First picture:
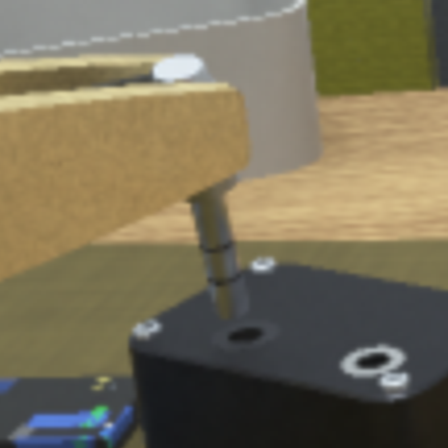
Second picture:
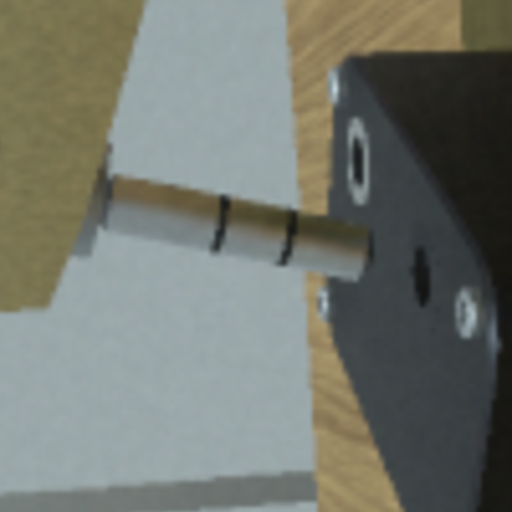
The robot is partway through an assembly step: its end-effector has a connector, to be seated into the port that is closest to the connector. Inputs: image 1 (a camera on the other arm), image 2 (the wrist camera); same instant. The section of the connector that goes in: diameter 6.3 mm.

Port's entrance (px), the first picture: [245, 335]
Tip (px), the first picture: [233, 312]
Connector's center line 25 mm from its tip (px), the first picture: [208, 204]
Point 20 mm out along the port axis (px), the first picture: [232, 238]
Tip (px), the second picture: [368, 254]
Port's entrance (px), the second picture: [422, 276]
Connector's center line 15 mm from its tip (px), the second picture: [236, 227]
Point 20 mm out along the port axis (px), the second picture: [245, 286]
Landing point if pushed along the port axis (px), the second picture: [422, 251]
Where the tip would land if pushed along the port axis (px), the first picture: [237, 342]
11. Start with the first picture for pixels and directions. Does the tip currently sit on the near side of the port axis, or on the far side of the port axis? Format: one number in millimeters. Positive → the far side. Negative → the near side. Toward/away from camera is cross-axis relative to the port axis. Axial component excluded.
-2
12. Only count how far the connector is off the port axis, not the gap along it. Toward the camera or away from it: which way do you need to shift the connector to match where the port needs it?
Away
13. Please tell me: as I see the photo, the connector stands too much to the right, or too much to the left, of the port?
Too much to the left
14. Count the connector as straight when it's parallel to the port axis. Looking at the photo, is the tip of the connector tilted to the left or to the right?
To the right.
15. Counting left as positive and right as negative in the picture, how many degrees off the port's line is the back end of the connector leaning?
4°
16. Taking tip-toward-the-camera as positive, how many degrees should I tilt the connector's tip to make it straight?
14 degrees
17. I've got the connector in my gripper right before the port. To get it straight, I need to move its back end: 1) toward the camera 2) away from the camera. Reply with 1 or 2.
2
